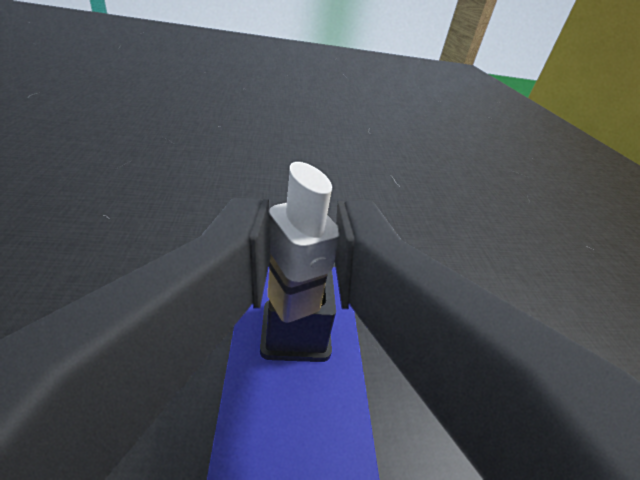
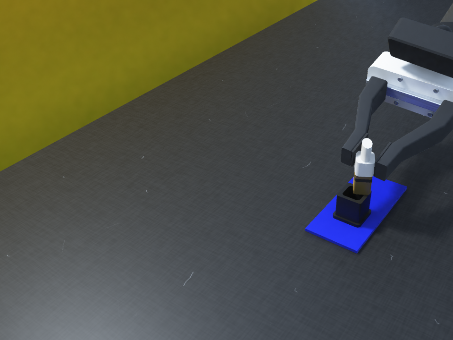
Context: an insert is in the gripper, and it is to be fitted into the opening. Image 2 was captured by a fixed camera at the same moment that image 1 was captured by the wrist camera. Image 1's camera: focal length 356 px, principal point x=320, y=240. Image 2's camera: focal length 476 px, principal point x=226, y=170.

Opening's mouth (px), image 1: x=302, y=287
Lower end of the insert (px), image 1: x=293, y=302
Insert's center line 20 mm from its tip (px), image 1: x=299, y=258
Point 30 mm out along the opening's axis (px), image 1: x=313, y=219
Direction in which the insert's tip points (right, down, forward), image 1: [-0.13, 0.78, 0.61]
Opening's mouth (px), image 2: x=354, y=192
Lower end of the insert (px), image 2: x=361, y=189
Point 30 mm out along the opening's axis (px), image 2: x=357, y=164
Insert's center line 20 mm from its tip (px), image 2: x=363, y=171
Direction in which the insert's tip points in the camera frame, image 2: [0.06, 0.82, 0.57]
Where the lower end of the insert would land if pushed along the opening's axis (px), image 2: x=361, y=190
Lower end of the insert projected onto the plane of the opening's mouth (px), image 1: x=293, y=302
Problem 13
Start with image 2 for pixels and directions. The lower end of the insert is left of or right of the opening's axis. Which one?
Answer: Right
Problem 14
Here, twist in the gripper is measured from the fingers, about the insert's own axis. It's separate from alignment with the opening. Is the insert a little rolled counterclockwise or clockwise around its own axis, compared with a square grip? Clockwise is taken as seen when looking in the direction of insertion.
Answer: Counterclockwise
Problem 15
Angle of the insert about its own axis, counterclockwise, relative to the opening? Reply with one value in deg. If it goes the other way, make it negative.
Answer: 28
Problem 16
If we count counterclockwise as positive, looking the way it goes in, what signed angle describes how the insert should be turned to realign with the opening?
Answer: -28°
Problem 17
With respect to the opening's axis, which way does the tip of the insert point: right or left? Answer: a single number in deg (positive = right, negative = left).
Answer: 0
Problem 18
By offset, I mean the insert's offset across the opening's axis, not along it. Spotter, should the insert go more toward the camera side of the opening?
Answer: Yes
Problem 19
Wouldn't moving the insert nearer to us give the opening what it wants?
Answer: Yes
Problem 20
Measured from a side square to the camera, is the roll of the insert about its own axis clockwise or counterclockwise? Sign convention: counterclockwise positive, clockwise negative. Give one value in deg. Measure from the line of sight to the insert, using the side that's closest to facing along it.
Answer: 6
